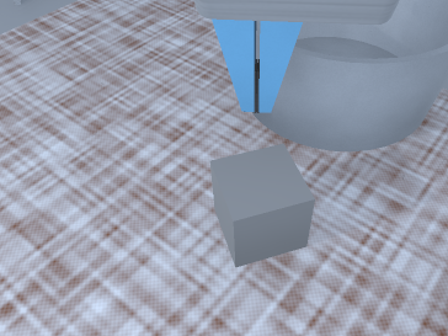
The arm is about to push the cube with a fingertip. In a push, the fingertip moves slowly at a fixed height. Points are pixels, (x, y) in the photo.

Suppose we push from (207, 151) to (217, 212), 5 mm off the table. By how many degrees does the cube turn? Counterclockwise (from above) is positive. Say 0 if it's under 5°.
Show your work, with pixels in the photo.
In the photo, it goes mostly down.
The center of mass is at (259, 205). Projected to the push's height, it's at (259, 220).
The push's line passes left of the center of mass.
Pushing down, left of the center of mass, turns it counterclockwise.
Answer: 27
